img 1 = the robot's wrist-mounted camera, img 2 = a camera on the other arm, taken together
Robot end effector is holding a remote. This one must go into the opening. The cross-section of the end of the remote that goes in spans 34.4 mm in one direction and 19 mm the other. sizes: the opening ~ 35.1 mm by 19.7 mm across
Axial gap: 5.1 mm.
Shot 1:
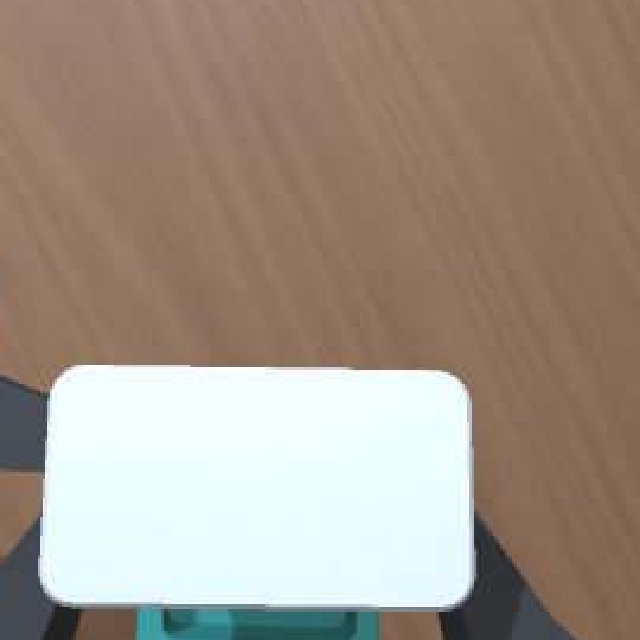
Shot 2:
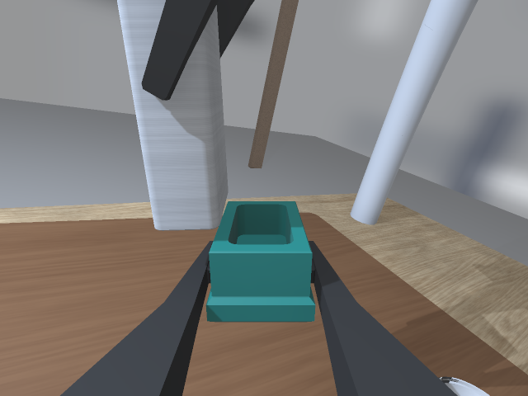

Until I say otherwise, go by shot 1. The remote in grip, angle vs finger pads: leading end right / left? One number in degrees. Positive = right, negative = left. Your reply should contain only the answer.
0.0
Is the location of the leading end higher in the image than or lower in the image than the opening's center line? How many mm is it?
higher, 21.9 mm
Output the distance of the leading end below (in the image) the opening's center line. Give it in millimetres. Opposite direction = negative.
-21.9
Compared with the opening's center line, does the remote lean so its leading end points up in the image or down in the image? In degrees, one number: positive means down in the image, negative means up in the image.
0.9
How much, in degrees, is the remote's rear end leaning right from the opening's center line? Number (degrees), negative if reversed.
-2.7
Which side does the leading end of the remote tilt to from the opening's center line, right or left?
right
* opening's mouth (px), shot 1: x=261, y=586
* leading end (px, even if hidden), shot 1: x=266, y=464
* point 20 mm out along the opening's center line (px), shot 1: x=265, y=608
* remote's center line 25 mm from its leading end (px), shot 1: x=265, y=467
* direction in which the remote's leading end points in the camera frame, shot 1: [-0.02, 0.17, 0.99]
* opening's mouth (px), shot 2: x=261, y=221
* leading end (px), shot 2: x=196, y=207
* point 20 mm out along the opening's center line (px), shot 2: x=261, y=164
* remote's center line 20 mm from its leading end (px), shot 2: x=190, y=149
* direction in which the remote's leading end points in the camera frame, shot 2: [0.01, 0.93, 0.36]
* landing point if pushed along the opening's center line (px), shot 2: x=197, y=221
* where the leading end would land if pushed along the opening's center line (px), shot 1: x=265, y=463
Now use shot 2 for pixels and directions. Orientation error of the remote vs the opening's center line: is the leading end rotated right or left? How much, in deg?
right, 1.2 degrees
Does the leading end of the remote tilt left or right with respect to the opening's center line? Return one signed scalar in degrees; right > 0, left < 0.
1.2
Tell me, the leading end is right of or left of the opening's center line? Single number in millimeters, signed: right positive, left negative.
-21.8
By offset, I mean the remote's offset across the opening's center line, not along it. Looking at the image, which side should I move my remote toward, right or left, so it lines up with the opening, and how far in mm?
Right, 21.8 mm
